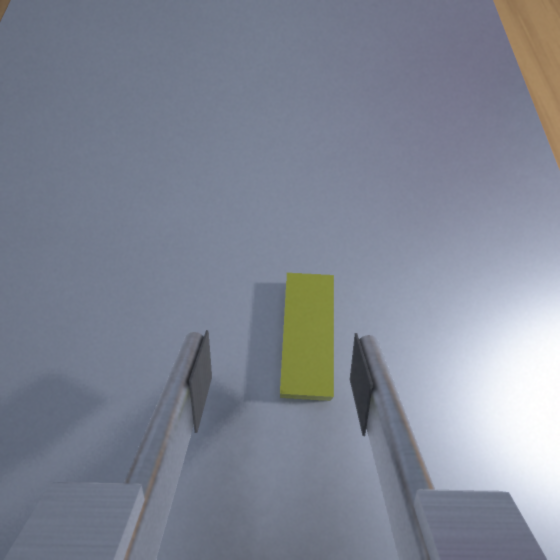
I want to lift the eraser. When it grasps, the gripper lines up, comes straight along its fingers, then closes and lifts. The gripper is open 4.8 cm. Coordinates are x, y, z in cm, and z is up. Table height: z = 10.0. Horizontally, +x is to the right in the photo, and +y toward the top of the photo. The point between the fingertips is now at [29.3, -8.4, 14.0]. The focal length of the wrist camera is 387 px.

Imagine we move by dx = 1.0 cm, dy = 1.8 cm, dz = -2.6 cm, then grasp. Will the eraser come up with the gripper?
Yes

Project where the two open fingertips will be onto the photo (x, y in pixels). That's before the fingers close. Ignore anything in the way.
[248, 327] and [363, 329]

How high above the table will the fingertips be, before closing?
1.5 cm
